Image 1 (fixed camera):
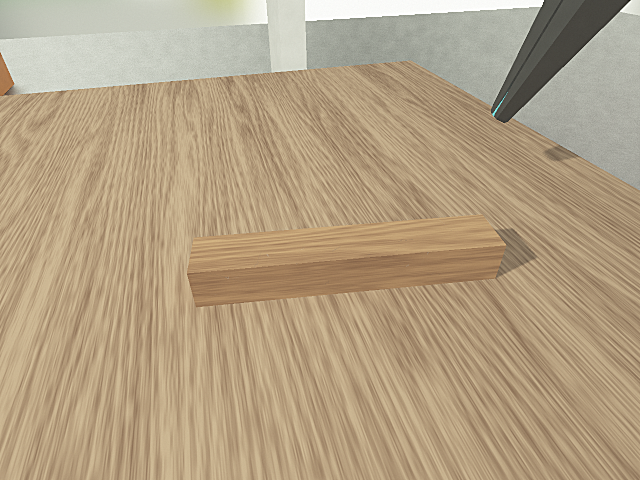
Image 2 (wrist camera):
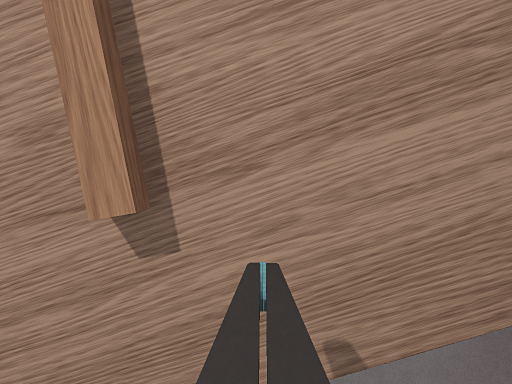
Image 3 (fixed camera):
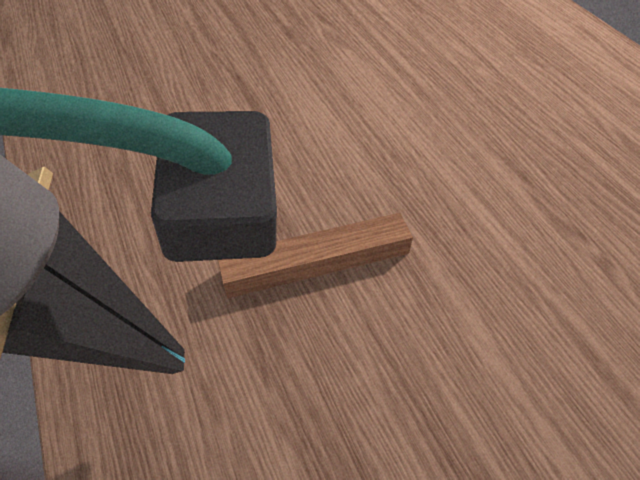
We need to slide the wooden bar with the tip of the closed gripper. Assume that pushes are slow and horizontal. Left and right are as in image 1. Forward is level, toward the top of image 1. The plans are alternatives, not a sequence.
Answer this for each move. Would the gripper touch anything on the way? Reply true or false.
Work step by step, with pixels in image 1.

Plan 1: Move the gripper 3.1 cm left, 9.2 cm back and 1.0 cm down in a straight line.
Path of the gripper's tip: (497, 117) to (493, 213)
Height above the table: 4.7 cm to 3.8 cm
Nothing is in the way.
Answer: false

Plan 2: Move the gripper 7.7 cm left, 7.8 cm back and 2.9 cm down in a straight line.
Path of the gripper's tip: (497, 117) to (384, 230)
Height above the table: 4.7 cm to 1.8 cm
After 9.9 cm, a finger hits the wooden bar at (409, 220).
Answer: true
